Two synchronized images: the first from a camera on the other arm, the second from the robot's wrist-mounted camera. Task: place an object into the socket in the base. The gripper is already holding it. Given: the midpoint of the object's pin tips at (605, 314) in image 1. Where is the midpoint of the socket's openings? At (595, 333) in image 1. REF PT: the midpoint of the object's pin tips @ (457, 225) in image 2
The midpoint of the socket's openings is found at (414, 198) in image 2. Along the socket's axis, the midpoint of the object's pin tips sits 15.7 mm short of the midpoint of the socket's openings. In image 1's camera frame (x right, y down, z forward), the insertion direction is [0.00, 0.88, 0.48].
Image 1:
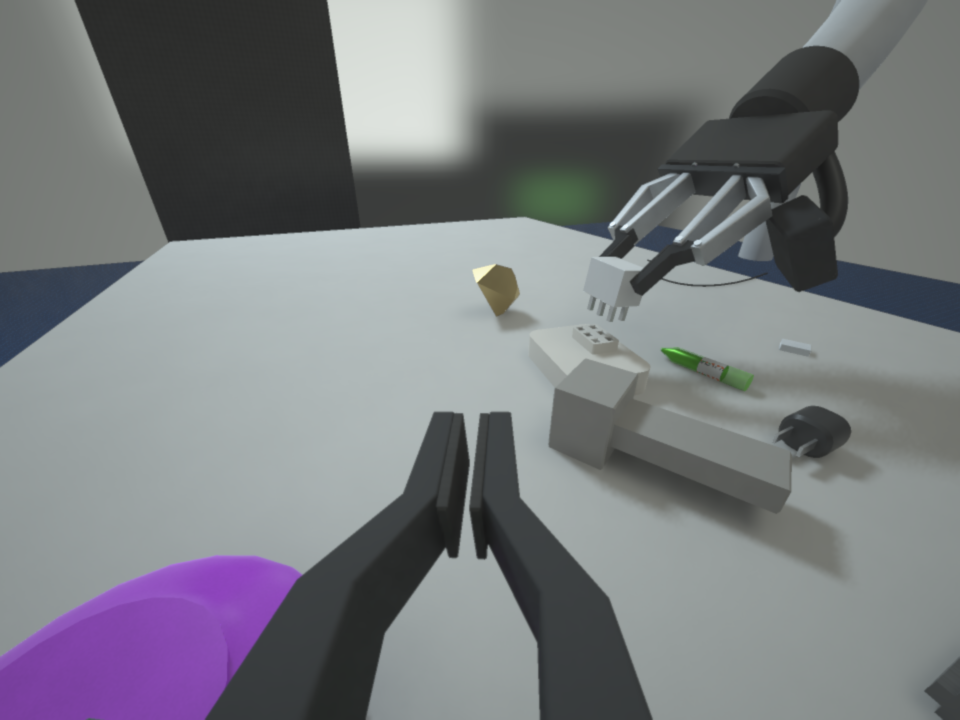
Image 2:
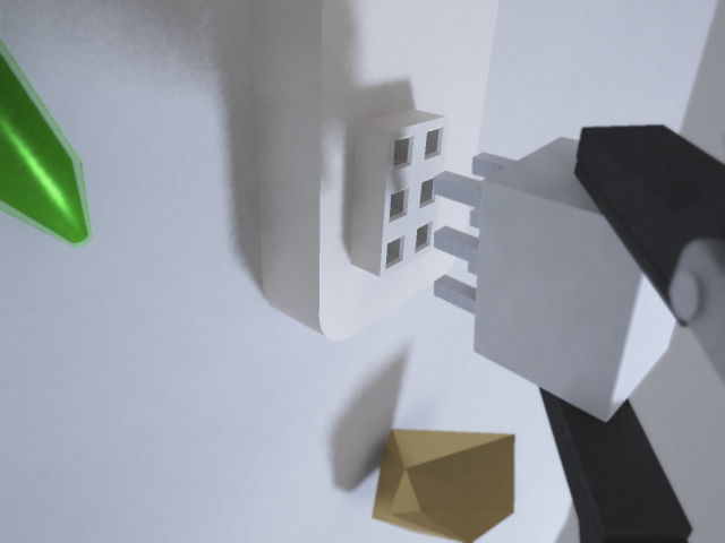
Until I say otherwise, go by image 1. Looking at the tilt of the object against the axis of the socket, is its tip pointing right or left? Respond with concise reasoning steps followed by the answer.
Tip at (605, 314)
30 mm back along its center line: (615, 278)
If it were straight, that would be at (611, 278)
The difference has a component of 4.3 px right
At about 1.37 px/mm, that's 4.3 / 1.37 = 3.1 mm
Its back end leans asin(3.1 / 30) = 6° that way, so its tip points left
Final answer: Left
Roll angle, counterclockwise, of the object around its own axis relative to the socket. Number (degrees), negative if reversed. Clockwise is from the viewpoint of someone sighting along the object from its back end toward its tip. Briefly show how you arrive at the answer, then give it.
Across its tip, its midline runs from (594, 308) to (617, 321)
Matched to the socket, that would run from (596, 308) to (615, 321)
So it's rolled about 8° counterclockwise
Final answer: +8
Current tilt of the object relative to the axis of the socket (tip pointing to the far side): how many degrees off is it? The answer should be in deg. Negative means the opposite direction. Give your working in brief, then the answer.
If it were straight, the object would be seen about 69° from end-on
It's seen about 72° from end-on
Its back end leans 72 - 69 = 3° to the far side, so its tip points to the near side
Final answer: -3
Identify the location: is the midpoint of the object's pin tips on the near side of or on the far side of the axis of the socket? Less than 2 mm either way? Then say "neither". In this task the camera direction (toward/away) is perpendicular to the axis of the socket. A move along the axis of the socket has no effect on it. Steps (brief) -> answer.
Image 1: tip at (605, 314), socket at (595, 333)
Image 2: tip at (457, 225), socket at (414, 198)
Let g be the gap along the axis, d the offset away from image 1's camera, and s the offset to the right in image 1
s ≈ 5.3 mm
In image 1 it looks 15.9 mm out along the axis: 0.92 g + 0.4 d = 15.9
In image 2 it looks 2.7 mm across the axis (down is positive): 0.98 d - 0.19 s = 2.7
Solving: g = 15.6 mm, d = 3.8 mm
Final answer: Far side
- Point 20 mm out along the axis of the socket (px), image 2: (490, 222)
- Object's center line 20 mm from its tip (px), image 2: (543, 257)
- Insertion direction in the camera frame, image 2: [-0.77, -0.34, 0.55]
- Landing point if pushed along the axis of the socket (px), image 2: (397, 205)
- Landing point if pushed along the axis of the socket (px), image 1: (602, 332)
